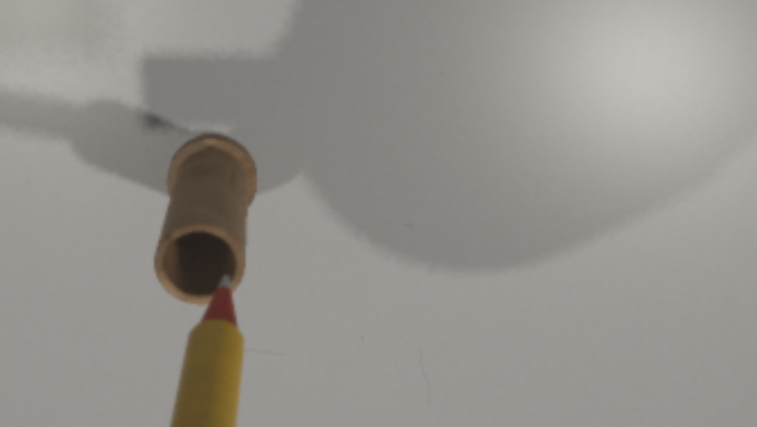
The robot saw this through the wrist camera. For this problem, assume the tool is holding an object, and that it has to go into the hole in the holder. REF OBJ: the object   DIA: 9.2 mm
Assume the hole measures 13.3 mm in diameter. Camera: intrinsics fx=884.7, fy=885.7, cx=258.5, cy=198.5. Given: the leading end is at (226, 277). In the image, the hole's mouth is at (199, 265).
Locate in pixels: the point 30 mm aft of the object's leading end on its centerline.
(209, 386)
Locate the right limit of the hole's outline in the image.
(235, 269)
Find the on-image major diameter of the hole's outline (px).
72 px
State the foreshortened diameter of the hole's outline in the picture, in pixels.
64 px
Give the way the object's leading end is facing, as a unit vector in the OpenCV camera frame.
[0.05, -0.46, 0.89]
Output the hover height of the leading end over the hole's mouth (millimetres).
4.9 mm
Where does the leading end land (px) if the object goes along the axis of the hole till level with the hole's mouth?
(227, 265)
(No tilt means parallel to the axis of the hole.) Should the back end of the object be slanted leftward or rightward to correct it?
It should be slanted rightward.
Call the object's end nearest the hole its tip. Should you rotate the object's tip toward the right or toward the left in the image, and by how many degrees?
Toward the left, 2°
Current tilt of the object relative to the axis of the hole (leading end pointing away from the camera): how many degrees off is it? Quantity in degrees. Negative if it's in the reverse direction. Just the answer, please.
-7
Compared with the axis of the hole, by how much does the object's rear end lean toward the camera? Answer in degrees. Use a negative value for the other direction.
-7
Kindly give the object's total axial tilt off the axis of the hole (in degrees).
7°
